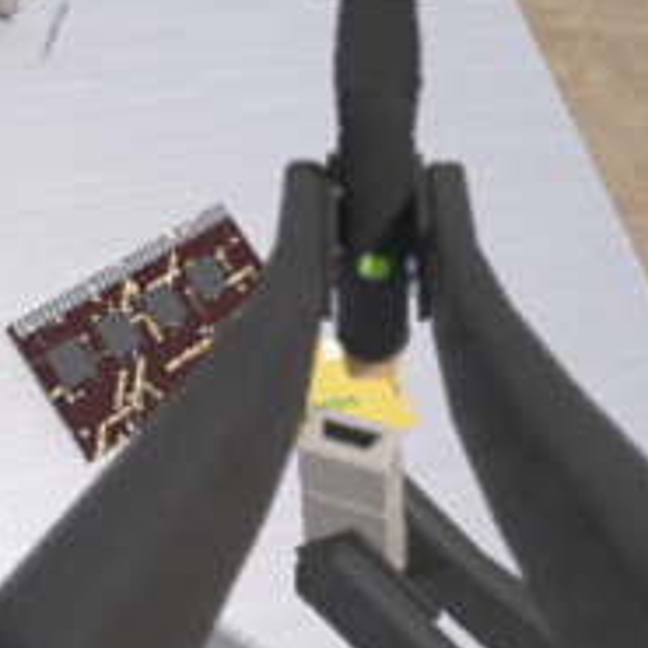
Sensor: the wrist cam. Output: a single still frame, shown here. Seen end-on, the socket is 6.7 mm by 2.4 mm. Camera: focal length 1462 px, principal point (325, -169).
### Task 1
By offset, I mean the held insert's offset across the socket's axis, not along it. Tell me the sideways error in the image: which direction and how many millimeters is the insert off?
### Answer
Right, 2.6 mm
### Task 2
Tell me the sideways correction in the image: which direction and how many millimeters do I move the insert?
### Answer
Left, 2.6 mm
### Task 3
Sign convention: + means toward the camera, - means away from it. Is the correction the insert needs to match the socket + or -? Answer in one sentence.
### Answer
The correction is -.
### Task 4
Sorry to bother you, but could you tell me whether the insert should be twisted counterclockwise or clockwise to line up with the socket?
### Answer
Clockwise
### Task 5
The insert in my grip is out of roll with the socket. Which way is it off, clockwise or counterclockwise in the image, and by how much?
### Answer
Counterclockwise, by 19°.
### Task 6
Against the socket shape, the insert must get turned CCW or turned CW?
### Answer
CW
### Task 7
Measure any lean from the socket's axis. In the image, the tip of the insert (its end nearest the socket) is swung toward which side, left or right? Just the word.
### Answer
left
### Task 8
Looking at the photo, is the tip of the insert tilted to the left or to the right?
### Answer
To the left.
